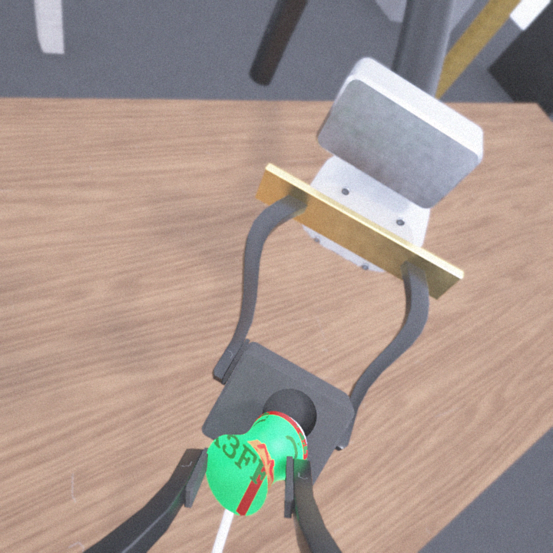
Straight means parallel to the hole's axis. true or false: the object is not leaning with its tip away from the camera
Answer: false
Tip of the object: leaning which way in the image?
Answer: Right
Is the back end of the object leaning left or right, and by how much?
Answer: Left, 29°
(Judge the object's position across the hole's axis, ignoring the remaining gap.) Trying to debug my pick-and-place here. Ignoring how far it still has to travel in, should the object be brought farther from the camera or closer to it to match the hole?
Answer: Closer
